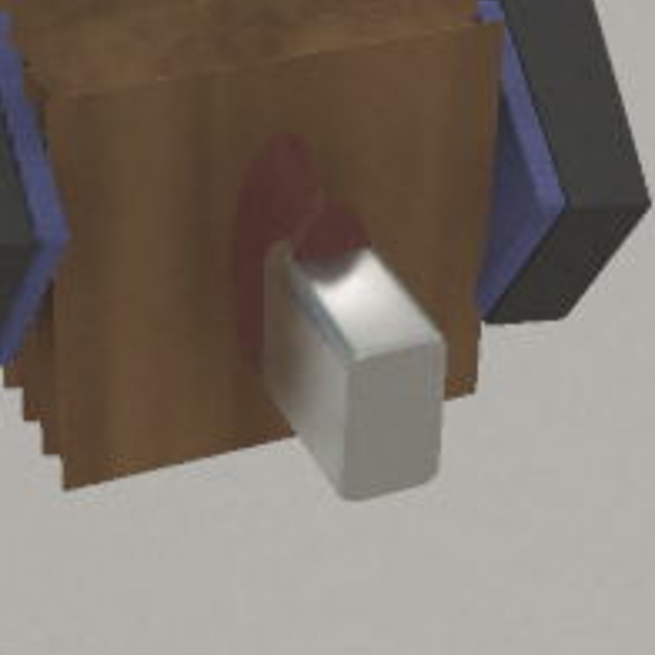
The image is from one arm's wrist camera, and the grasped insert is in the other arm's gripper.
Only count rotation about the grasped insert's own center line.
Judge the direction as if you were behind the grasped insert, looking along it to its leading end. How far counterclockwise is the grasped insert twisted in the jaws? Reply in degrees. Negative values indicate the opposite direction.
-8
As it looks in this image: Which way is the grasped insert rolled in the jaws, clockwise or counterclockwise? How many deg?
counterclockwise, 8 degrees
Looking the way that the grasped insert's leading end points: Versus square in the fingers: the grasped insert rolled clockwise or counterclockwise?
clockwise
